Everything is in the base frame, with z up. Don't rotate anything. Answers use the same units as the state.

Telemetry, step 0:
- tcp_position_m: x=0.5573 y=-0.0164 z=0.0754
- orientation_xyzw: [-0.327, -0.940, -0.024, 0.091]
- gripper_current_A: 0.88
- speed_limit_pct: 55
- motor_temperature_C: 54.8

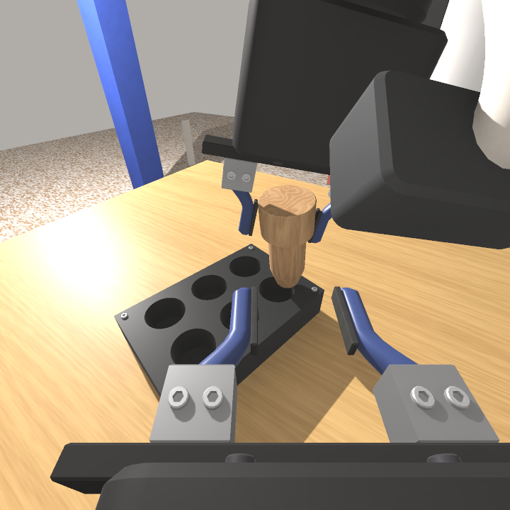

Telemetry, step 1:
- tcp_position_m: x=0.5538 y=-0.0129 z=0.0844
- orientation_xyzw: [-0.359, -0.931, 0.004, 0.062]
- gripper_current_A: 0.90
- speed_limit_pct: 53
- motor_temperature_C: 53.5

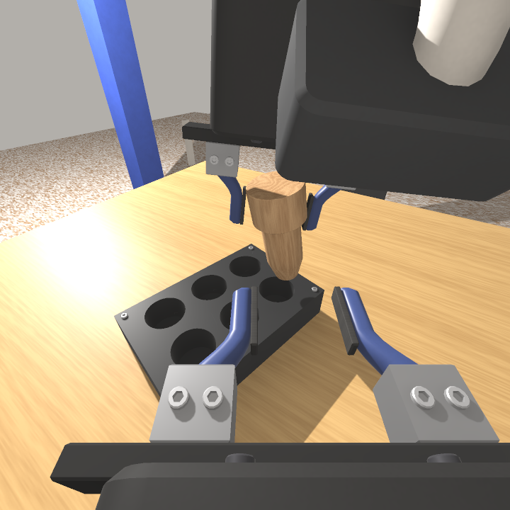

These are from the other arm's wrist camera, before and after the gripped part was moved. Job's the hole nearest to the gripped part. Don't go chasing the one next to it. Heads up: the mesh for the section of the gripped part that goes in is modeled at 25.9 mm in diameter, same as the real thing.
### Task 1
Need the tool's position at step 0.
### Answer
x=0.5573 y=-0.0164 z=0.0754
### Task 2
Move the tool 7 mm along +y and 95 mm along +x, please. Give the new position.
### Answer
x=0.6488 y=-0.0059 z=0.0844
